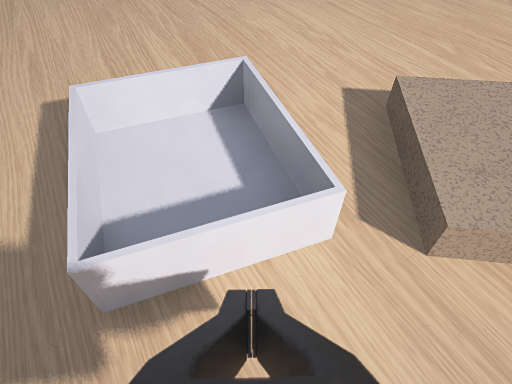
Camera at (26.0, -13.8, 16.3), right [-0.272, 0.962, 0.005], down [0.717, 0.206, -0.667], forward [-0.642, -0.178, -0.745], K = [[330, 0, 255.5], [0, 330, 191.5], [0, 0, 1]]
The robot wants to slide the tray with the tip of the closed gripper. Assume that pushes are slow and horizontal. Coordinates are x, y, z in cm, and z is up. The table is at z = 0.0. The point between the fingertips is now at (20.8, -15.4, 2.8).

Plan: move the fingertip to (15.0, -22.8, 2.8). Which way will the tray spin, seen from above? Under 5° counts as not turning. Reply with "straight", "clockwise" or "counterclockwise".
clockwise

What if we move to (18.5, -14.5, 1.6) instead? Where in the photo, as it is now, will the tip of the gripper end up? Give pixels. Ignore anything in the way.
(284, 280)

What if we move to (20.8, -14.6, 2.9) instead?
(271, 315)
